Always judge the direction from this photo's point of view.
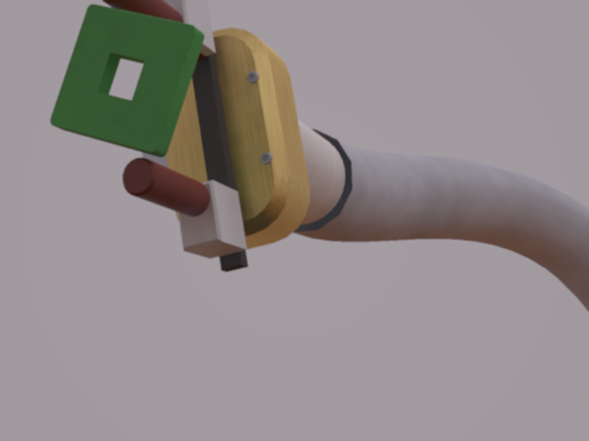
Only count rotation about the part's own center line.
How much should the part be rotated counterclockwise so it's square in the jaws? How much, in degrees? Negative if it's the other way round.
28.8

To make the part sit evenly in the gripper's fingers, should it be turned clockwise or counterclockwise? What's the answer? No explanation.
Counterclockwise
